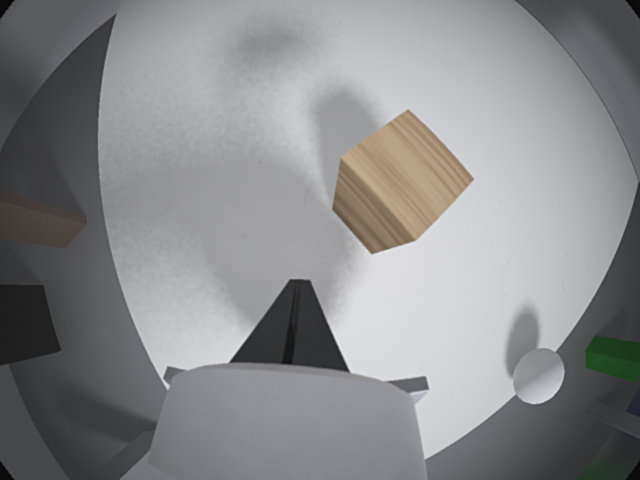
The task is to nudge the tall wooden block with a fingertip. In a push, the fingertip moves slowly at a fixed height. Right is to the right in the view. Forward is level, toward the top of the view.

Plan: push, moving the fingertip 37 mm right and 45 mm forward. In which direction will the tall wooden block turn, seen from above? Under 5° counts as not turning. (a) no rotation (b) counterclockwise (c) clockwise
c

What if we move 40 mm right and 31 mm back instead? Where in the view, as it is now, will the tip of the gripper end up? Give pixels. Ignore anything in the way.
(380, 348)

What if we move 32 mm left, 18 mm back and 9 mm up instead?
(231, 323)
